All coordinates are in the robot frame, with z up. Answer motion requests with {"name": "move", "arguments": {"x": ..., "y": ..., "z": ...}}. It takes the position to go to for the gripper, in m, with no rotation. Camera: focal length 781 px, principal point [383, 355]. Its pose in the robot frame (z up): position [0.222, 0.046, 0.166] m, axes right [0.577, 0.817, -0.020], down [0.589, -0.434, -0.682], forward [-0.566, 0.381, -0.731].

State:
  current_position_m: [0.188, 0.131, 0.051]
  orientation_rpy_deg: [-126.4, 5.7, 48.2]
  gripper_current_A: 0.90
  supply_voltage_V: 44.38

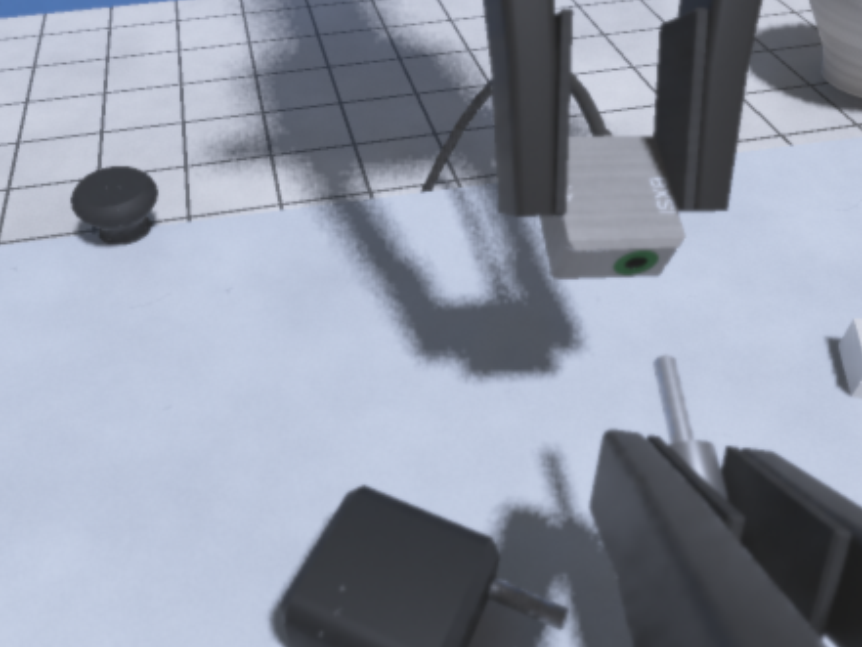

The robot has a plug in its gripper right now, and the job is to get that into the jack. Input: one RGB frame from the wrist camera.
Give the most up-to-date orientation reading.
[-126.4, 5.7, 48.2]
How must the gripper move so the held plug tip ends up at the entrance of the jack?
{"name": "move", "arguments": {"x": 0.170, "y": 0.143, "z": 0.055}}
